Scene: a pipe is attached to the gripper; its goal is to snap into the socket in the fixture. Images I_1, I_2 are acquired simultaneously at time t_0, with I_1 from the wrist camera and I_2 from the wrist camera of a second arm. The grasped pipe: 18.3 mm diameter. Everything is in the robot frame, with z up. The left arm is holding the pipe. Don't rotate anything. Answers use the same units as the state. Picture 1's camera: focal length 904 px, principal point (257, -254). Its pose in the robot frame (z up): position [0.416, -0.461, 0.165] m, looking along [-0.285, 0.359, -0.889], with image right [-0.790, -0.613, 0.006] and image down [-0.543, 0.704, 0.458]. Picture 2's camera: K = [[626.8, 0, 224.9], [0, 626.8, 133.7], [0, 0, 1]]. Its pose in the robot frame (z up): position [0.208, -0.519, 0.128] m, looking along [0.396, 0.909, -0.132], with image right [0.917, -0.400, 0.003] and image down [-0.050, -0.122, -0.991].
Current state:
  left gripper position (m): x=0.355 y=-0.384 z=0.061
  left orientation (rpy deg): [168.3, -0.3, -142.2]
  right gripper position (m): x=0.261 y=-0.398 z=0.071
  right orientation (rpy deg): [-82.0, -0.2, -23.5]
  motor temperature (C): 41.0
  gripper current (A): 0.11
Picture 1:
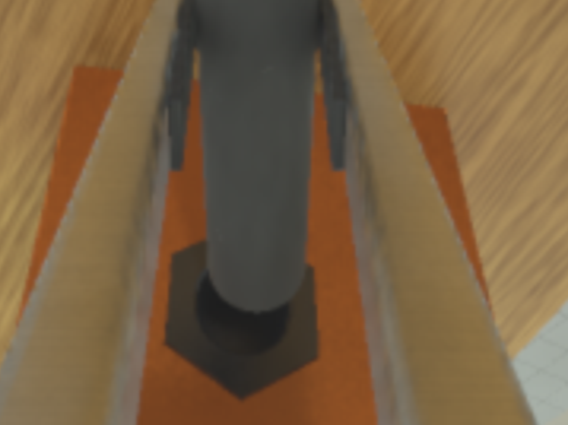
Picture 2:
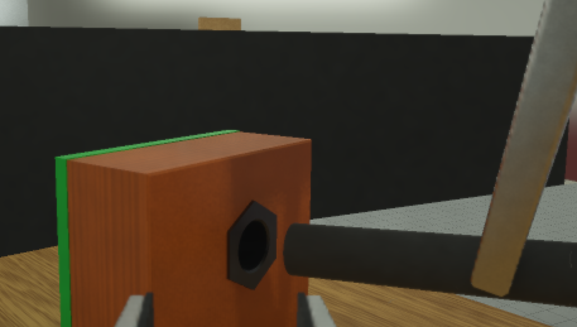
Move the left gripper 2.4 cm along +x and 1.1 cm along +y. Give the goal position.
x=0.379 y=-0.373 z=0.061

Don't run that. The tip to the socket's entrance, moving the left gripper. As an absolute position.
x=0.347 y=-0.369 z=0.059
